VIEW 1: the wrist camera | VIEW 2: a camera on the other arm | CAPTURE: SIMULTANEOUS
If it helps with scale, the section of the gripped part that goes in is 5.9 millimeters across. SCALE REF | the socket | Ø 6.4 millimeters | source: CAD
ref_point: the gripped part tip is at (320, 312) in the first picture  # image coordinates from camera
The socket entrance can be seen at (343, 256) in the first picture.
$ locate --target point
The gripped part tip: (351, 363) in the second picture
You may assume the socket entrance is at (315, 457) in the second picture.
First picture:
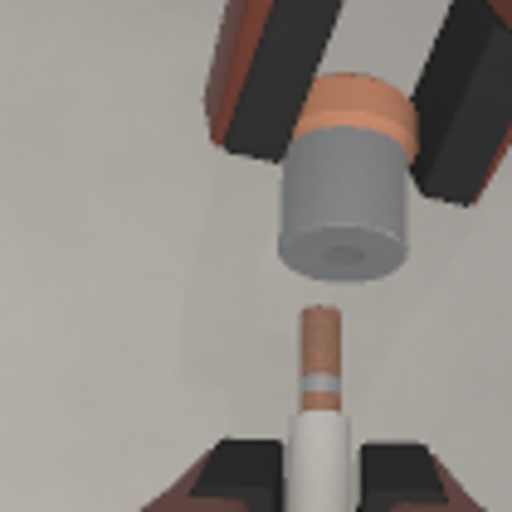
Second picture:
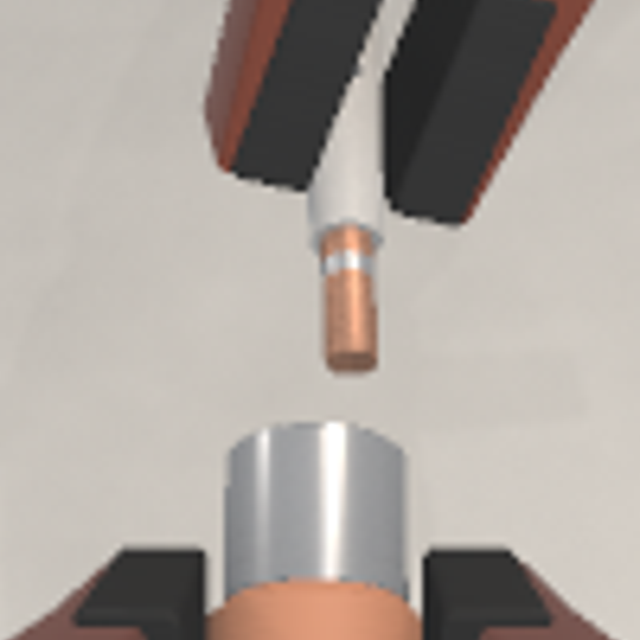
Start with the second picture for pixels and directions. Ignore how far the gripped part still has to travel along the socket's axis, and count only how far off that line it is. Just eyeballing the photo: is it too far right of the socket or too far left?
It's too far right.
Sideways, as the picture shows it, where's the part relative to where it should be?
Too far right
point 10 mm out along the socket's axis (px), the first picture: (342, 317)
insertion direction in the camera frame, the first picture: [0.02, -0.92, 0.39]
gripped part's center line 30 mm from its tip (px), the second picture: (342, 140)
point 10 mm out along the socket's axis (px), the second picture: (316, 373)
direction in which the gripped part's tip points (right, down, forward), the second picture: [0.03, 0.89, -0.45]
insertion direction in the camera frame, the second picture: [0.00, 0.91, -0.41]
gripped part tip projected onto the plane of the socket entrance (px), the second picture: (352, 452)
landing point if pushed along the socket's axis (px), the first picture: (322, 247)
